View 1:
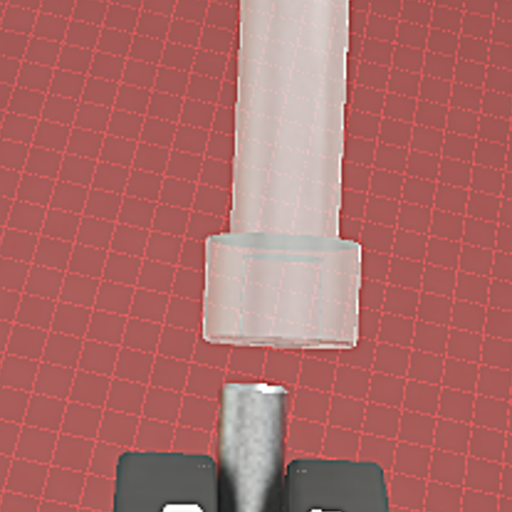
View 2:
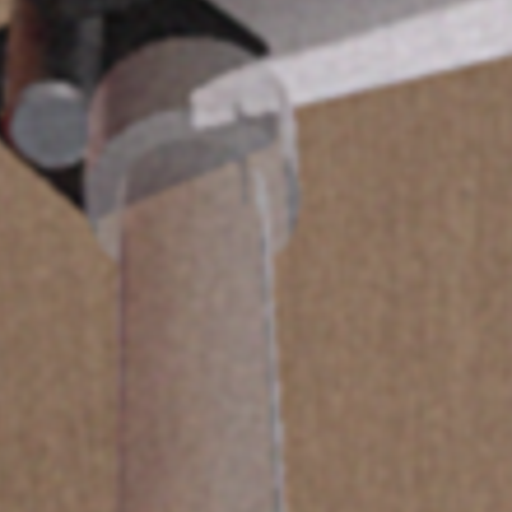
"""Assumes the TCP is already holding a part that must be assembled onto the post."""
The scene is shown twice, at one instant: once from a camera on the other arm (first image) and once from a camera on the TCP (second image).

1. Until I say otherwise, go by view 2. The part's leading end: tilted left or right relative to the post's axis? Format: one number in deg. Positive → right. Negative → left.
0
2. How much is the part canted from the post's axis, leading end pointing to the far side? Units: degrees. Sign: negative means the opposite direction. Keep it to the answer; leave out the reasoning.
0
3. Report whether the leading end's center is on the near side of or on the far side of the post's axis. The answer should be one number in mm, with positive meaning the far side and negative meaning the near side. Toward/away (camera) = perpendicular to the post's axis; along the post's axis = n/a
-2
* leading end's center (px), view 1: [279, 344]
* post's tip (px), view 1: [254, 385]
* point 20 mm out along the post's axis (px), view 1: [264, 160]
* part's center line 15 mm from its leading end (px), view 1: [287, 164]
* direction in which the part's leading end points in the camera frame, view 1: [-0.05, 1.00, 0.02]
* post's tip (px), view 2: [51, 129]
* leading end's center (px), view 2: [191, 126]
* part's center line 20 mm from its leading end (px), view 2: [195, 312]
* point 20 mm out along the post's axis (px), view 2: [43, 311]
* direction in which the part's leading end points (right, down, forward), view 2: [-0.02, -0.64, 0.76]
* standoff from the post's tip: 3 mm
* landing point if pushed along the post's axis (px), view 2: [190, 98]
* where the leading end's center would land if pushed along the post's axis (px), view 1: [277, 384]
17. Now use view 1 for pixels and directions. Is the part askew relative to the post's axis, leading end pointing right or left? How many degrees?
0 deg
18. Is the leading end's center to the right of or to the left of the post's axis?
right
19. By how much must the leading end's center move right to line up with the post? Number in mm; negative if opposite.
-2
